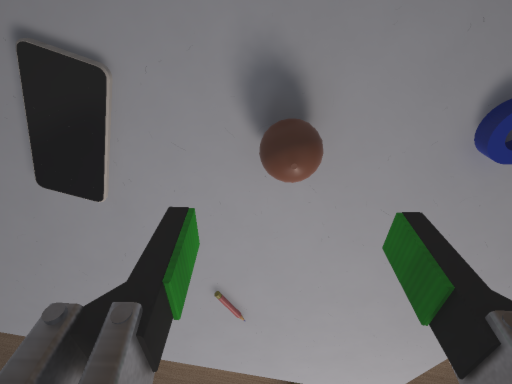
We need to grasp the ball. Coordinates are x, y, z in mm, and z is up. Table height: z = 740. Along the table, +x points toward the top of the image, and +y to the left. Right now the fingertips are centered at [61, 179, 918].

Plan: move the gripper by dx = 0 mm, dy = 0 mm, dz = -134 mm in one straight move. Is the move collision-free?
Yes

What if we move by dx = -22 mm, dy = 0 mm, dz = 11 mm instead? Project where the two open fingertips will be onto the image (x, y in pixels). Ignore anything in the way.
[199, 286] and [383, 290]

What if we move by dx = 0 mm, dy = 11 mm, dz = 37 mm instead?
[129, 319] and [403, 326]
